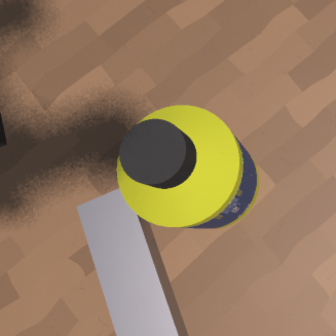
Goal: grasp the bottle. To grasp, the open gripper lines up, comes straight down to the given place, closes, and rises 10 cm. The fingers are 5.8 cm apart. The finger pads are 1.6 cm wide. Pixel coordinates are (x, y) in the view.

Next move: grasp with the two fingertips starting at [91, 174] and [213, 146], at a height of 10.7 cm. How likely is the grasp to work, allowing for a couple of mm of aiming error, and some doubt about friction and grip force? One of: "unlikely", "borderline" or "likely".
likely
